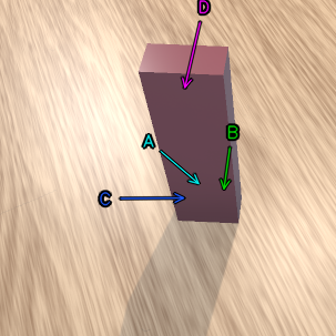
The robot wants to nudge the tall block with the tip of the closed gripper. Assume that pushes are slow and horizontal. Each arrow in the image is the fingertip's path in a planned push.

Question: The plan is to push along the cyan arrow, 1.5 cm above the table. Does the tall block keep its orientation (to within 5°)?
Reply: No
